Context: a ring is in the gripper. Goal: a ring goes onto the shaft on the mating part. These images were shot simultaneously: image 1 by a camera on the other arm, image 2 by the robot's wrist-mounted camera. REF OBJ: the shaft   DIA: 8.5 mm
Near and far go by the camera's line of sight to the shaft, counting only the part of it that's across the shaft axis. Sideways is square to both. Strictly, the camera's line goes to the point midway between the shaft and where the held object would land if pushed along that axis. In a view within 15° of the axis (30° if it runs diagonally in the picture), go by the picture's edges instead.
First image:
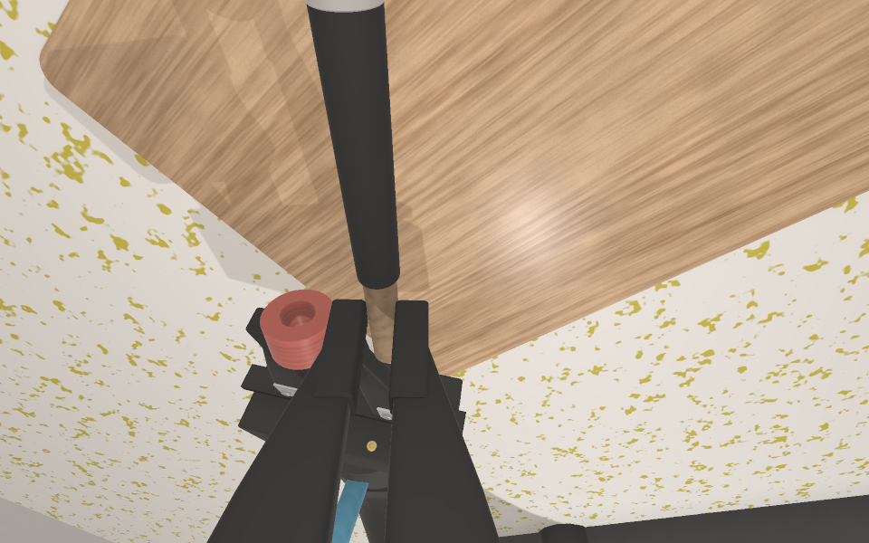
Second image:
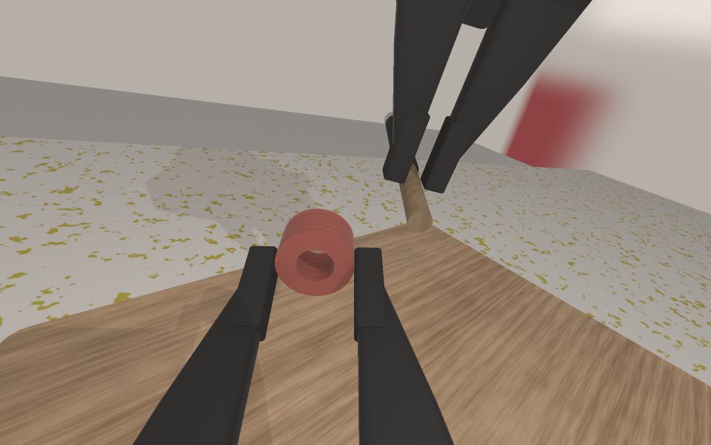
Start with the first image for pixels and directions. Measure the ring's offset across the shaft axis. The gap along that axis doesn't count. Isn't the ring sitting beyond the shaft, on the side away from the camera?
Yes

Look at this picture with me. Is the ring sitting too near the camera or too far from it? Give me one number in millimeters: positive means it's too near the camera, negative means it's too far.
-25.0 mm

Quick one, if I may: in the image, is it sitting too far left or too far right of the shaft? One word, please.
left

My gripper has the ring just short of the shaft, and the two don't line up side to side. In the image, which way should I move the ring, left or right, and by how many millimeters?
Right, 24.0 mm

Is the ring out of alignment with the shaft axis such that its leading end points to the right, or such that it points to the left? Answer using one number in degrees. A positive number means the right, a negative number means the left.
3

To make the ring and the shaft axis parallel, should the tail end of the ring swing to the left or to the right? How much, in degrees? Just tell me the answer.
3 degrees right

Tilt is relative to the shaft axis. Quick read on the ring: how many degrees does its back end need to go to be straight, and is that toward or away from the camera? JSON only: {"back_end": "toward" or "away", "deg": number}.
{"back_end": "away", "deg": 6}

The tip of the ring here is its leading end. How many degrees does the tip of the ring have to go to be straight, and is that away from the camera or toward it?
6°, toward the camera
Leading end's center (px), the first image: (297, 313)
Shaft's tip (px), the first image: (387, 350)
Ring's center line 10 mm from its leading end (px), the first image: (303, 332)
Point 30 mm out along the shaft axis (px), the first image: (393, 392)
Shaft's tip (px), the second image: (419, 222)
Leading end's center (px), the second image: (318, 239)
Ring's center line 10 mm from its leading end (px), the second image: (316, 256)
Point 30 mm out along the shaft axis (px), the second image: (437, 291)
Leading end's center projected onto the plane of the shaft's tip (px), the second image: (319, 236)
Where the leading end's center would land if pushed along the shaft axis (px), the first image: (296, 310)
